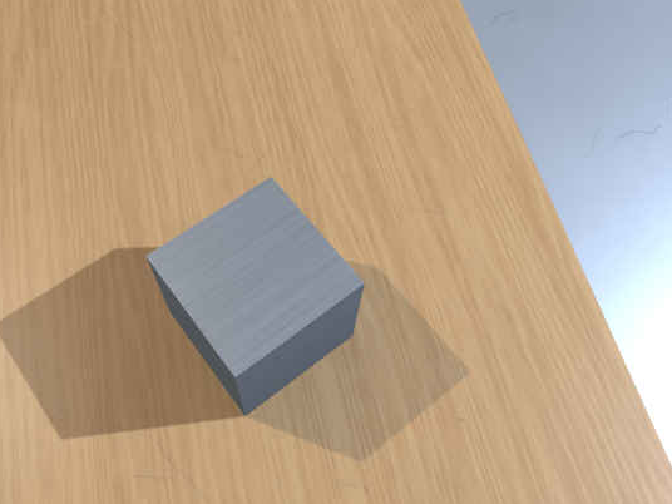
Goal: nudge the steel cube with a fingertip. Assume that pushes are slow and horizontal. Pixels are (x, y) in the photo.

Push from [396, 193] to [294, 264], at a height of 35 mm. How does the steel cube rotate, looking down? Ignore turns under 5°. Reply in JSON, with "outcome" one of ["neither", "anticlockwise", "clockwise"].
{"outcome": "neither"}
